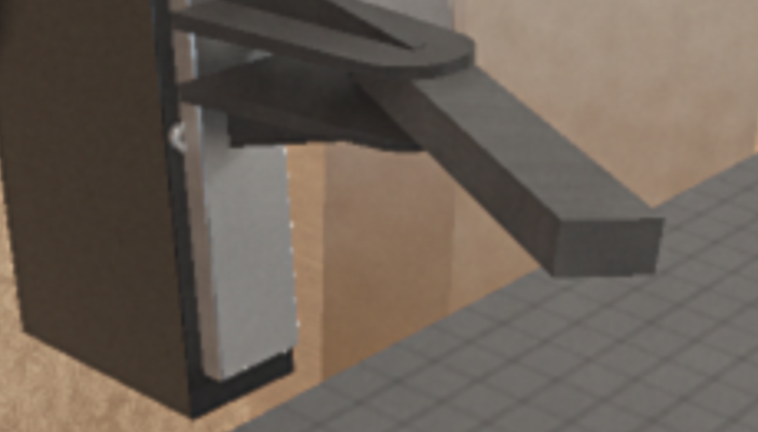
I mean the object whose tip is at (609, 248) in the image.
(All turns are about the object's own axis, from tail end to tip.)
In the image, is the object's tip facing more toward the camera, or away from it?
Toward
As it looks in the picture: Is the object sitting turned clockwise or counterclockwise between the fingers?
Clockwise
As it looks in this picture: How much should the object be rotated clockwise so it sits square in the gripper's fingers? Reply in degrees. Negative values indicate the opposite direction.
-9
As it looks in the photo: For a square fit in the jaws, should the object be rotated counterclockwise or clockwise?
Counterclockwise
